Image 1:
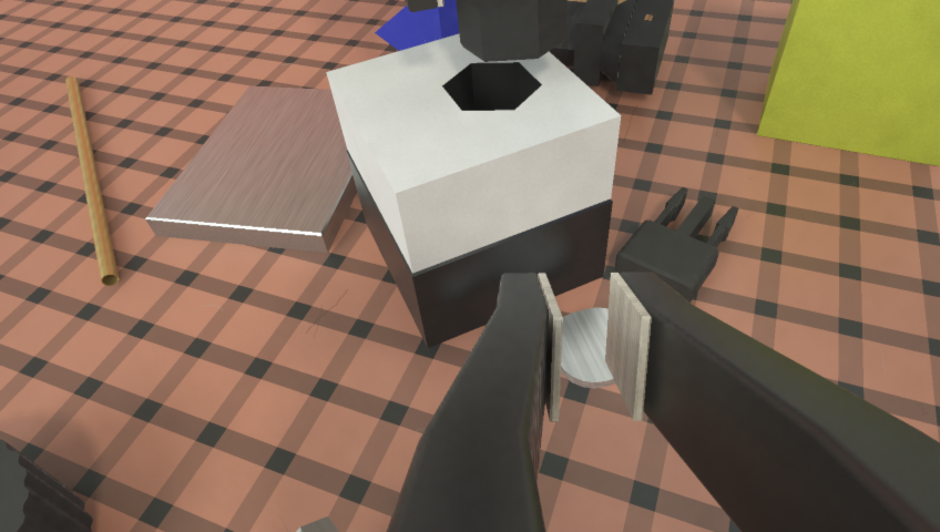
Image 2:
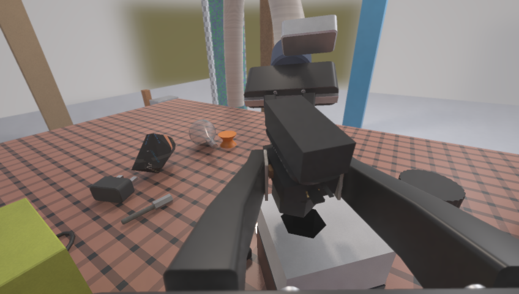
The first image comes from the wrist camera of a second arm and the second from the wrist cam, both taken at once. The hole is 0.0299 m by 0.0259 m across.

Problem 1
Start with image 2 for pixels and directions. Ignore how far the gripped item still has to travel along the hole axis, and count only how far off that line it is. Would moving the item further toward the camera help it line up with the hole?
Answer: Yes

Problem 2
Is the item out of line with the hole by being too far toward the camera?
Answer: No

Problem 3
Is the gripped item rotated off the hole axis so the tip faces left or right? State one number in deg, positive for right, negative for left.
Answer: -2

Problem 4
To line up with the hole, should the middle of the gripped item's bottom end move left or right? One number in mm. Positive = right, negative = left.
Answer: 7

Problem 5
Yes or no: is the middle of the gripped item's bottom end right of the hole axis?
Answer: No

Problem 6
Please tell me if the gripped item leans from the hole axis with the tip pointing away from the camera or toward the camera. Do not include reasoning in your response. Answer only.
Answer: Away

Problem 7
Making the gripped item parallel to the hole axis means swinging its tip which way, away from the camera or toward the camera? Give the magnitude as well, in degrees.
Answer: Toward, 9°
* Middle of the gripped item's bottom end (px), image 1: (513,44)
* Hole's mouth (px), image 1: (491,85)
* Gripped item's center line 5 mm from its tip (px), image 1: (512,25)
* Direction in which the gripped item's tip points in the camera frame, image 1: [0.09, 0.78, 0.62]
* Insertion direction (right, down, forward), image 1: [0.08, 0.67, 0.74]
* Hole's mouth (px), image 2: (302,220)
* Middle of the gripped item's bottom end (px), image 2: (294,200)
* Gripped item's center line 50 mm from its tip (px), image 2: (300,133)
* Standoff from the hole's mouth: 14 mm
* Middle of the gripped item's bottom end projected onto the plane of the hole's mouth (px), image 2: (292,216)
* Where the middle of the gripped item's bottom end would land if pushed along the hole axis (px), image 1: (514,88)
